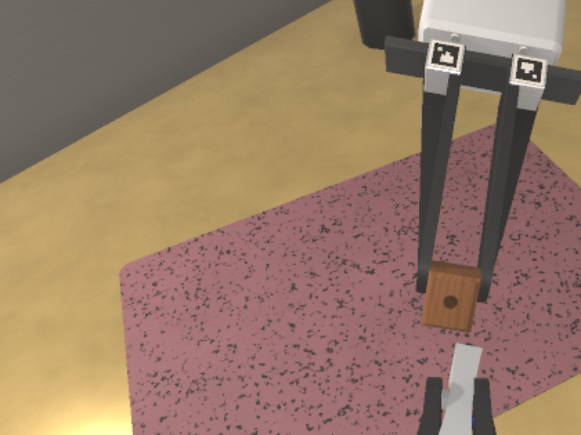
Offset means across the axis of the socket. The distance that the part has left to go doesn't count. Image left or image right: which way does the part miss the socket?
Image right
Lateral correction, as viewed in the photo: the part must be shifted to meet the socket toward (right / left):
Left
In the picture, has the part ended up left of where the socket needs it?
No
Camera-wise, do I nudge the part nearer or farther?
nearer
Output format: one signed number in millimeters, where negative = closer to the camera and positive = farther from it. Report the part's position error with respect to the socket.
15.5
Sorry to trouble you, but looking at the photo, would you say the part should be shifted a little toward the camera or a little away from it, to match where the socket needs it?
toward
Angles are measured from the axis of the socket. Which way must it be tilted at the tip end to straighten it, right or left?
left
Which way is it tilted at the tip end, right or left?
right
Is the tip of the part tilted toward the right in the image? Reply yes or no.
yes
